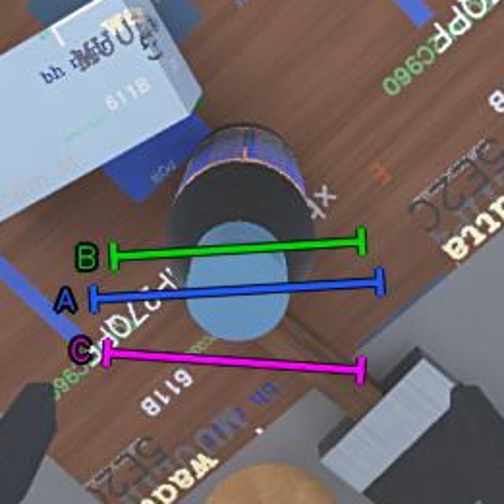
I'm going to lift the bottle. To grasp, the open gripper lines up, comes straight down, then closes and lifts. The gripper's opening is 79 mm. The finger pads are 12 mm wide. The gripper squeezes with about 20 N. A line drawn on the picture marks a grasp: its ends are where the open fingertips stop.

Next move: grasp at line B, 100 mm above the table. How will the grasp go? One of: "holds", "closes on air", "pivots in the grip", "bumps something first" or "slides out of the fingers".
holds
